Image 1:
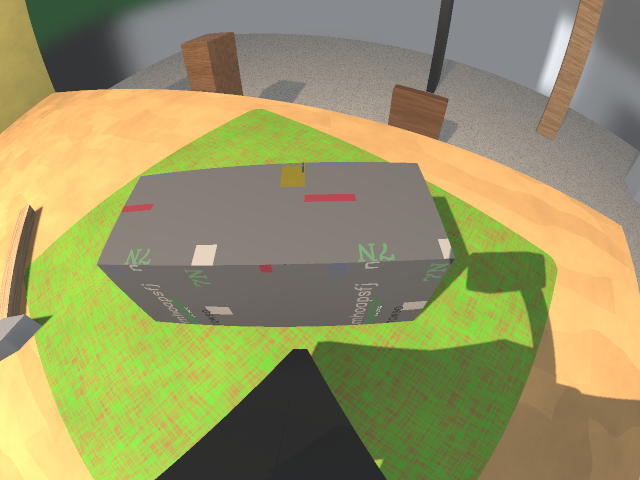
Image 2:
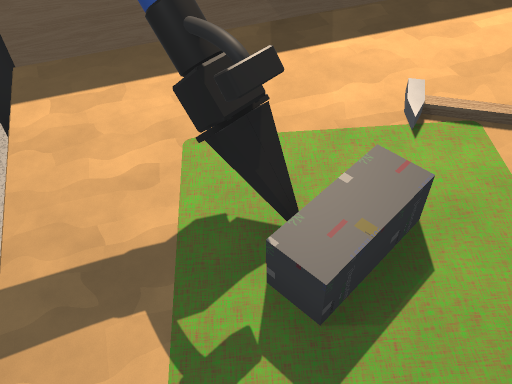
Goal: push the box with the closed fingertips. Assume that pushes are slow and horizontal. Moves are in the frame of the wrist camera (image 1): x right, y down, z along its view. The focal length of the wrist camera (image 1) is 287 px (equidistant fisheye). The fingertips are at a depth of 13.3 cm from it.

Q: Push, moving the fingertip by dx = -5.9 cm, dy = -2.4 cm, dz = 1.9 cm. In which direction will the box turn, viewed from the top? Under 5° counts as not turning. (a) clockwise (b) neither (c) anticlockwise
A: a
